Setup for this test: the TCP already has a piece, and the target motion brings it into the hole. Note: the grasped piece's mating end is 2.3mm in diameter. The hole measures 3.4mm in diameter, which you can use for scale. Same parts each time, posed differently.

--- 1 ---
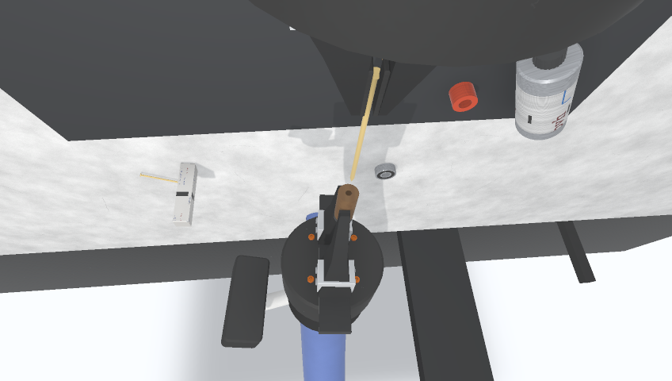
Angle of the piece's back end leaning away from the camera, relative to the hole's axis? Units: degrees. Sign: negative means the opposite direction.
0
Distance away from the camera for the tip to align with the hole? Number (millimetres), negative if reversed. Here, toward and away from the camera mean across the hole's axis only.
0

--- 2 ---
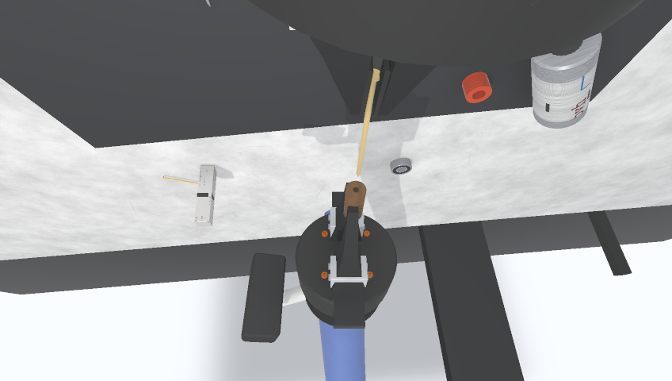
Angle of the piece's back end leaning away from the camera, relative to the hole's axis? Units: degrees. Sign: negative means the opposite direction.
-3
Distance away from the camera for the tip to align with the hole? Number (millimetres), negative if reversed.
0

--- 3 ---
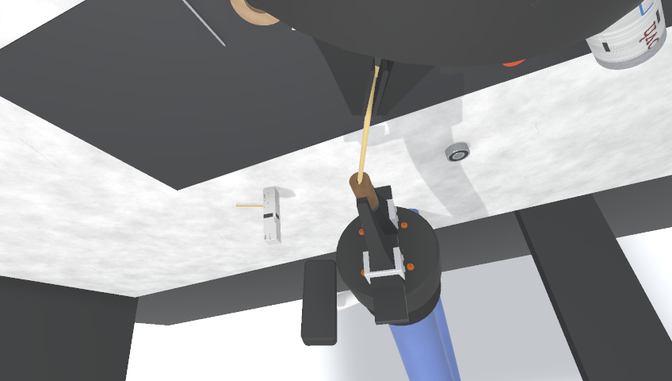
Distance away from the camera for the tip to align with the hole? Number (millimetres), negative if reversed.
9

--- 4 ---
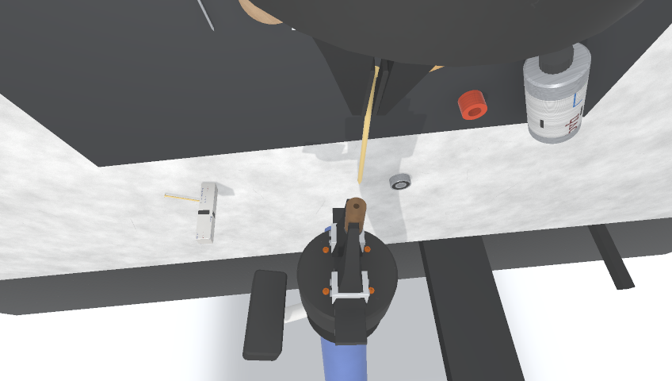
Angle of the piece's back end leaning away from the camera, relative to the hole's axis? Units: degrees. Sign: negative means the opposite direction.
0
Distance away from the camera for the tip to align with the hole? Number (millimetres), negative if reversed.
0

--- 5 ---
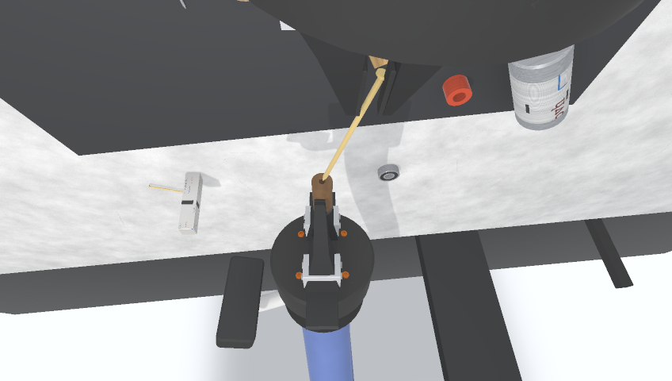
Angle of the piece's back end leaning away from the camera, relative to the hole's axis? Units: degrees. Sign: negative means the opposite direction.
-1
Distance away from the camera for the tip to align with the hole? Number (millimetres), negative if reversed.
7

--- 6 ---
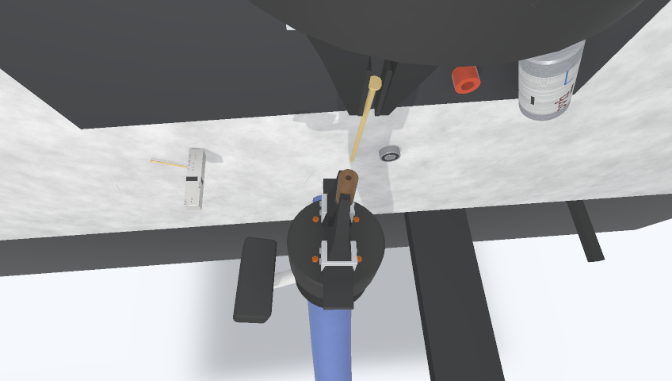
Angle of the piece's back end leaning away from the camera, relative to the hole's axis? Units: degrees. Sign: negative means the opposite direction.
-10
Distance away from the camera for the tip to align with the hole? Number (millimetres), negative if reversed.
0

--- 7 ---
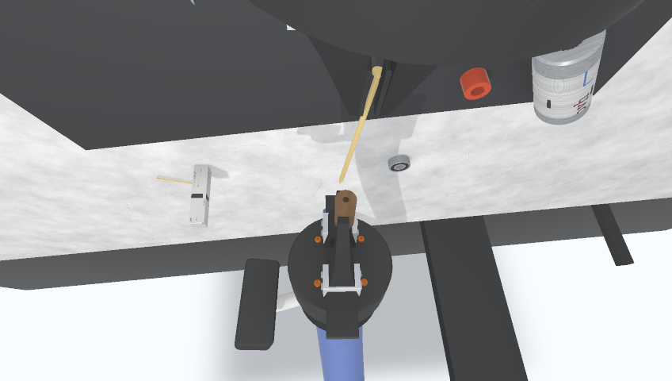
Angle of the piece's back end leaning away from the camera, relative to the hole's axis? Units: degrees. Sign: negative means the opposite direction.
5
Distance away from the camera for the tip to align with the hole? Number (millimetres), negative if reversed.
-4

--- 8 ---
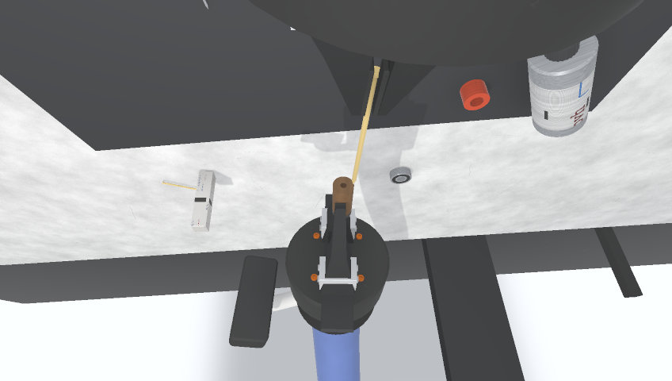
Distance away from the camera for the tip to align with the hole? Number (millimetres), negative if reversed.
5
